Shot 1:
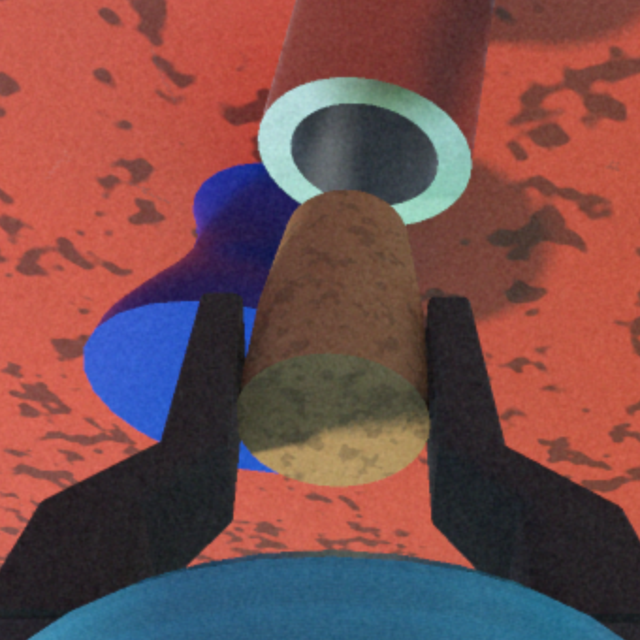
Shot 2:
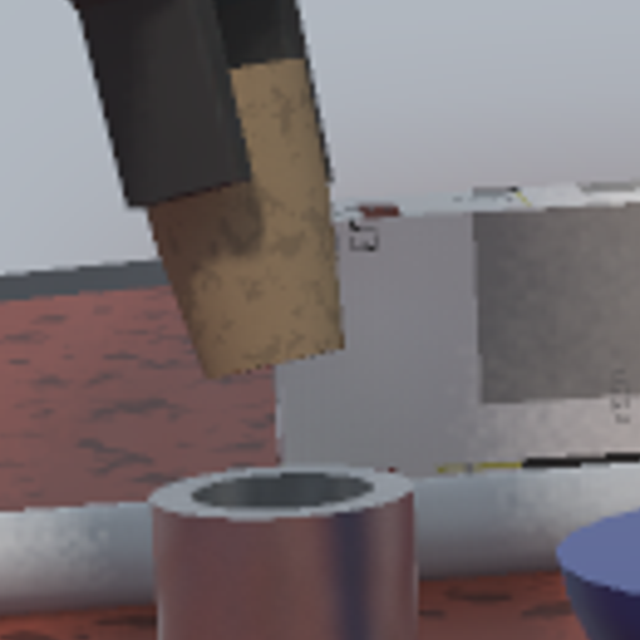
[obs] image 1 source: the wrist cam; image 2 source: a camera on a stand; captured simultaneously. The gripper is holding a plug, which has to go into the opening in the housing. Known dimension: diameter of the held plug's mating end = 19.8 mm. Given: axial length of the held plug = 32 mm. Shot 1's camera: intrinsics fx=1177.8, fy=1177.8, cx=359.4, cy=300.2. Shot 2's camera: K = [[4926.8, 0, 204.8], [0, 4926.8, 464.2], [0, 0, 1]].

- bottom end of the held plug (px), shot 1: (346, 239)
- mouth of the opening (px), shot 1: (363, 157)
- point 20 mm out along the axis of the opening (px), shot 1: (338, 275)
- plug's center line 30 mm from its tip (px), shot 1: (332, 413)
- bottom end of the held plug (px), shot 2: (275, 364)
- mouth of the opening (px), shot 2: (281, 491)
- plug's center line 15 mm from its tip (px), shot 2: (244, 229)
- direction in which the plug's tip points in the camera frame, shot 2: [0.22, 0.97, 0.01]
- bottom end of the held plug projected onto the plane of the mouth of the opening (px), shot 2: (282, 491)
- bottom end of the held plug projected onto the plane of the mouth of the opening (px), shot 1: (364, 157)
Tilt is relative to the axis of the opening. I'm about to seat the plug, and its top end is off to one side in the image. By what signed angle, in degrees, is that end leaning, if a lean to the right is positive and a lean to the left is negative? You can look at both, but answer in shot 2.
-10°
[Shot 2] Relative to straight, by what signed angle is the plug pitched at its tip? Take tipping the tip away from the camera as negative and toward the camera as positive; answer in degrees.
+10°
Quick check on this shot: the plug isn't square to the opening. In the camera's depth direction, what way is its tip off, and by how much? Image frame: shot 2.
Toward the camera, 10°
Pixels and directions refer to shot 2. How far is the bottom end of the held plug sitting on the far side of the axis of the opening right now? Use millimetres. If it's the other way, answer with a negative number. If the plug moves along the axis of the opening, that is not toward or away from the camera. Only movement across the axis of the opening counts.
0.0
